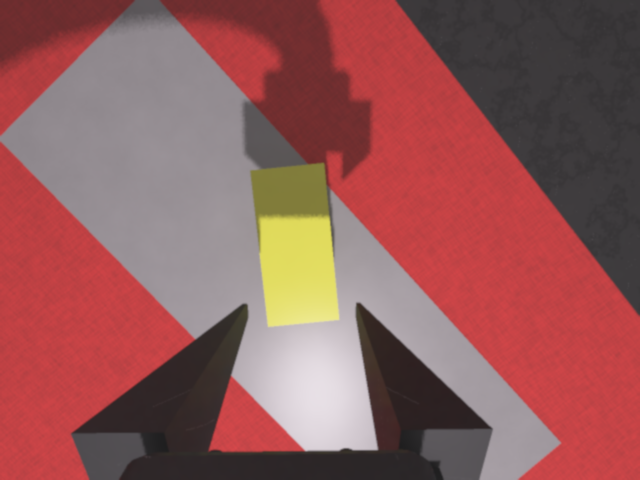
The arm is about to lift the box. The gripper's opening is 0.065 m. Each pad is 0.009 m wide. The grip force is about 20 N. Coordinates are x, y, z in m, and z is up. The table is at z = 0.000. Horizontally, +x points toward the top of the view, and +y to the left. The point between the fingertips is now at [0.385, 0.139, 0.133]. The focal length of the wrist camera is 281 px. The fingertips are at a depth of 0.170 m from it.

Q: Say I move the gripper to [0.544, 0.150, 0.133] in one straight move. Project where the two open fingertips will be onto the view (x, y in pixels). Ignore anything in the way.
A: [223, 33] and [338, 33]

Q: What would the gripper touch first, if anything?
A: Nothing

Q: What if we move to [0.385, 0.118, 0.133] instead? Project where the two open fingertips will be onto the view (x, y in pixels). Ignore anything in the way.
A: [282, 309] and [389, 308]

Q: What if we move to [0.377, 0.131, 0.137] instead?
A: [259, 324] and [368, 323]

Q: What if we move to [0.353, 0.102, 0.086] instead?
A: [311, 331] and [394, 330]

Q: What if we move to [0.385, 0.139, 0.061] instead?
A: [268, 282] and [344, 282]

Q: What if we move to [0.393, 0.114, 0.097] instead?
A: [293, 283] and [382, 283]

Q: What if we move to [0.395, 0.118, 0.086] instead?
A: [289, 277] and [373, 277]

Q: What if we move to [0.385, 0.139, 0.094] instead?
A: [261, 292] and [348, 292]

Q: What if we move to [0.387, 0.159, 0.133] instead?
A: [214, 306] and [322, 305]
